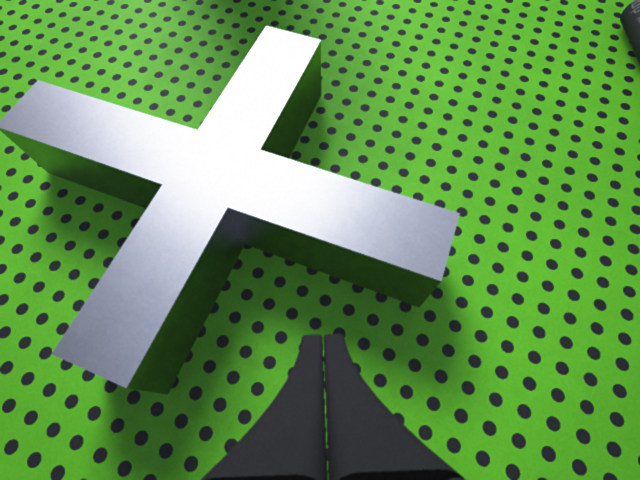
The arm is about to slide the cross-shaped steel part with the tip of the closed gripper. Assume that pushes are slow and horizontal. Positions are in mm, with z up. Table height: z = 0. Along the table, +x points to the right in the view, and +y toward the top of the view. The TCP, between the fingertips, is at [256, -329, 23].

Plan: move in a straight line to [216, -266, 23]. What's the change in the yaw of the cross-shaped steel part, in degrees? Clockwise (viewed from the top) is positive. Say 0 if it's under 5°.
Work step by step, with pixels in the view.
The push goes from [323, 357] to [206, 166].
In the view, it goes mostly up.
The center of mass is at [222, 190]. Projected to the push's height, it's at [215, 175].
The push's line passes through the center of mass.
Pushing up, through the center of mass, slides it with almost no turn.
Answer: 0
